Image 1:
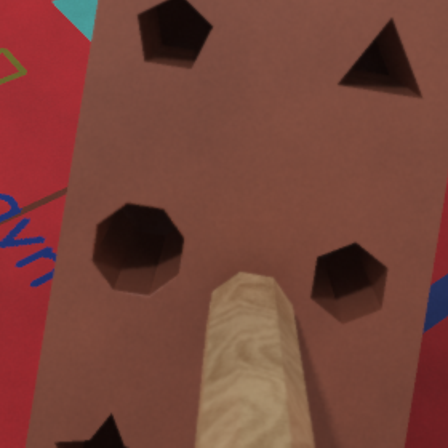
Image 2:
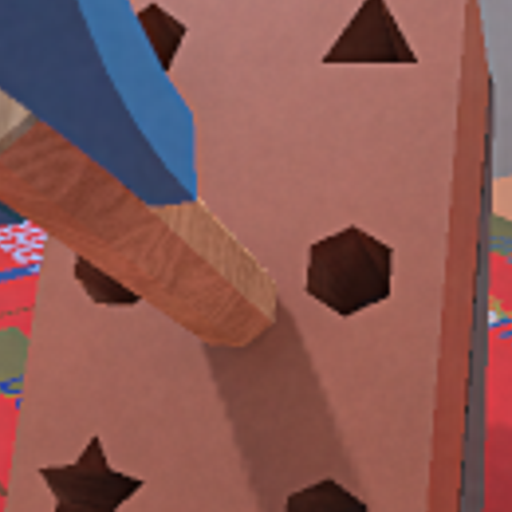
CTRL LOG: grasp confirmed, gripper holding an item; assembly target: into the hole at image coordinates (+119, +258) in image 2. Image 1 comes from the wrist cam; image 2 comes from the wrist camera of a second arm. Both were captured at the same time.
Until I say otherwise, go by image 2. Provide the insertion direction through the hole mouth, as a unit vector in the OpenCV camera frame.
[0.35, 0.24, 0.91]
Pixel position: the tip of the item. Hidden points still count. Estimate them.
(232, 301)
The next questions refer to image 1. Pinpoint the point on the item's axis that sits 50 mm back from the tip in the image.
(252, 425)
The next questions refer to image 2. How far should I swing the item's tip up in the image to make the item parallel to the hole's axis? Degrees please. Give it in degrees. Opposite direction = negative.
0
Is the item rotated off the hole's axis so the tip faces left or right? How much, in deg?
0°
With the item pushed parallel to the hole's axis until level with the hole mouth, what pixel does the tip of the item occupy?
(238, 307)
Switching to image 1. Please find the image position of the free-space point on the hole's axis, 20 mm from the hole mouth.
(127, 279)
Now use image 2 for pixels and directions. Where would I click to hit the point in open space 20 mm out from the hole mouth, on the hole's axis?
(78, 228)
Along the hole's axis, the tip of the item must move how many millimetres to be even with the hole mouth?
4.3 mm
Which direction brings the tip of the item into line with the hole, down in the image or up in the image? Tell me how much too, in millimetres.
Up, 10.3 mm
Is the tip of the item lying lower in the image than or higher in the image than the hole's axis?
Lower
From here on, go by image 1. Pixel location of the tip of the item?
(249, 313)
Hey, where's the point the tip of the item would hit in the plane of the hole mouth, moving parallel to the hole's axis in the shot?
(249, 306)
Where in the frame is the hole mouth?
(138, 249)
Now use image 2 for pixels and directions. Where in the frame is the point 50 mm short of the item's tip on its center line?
(136, 218)
